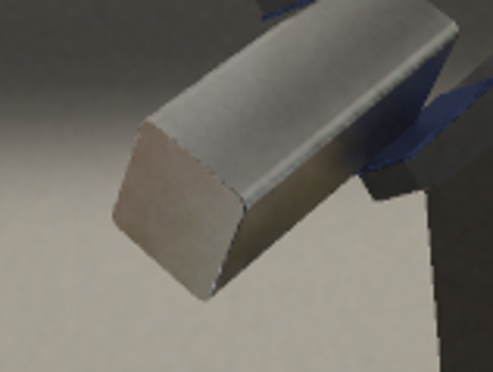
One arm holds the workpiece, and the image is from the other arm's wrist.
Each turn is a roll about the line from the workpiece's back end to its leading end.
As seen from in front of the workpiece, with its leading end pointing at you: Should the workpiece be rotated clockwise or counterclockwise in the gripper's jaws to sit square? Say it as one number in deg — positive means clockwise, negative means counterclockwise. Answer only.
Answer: 31

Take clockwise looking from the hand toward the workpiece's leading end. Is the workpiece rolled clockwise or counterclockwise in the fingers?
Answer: clockwise
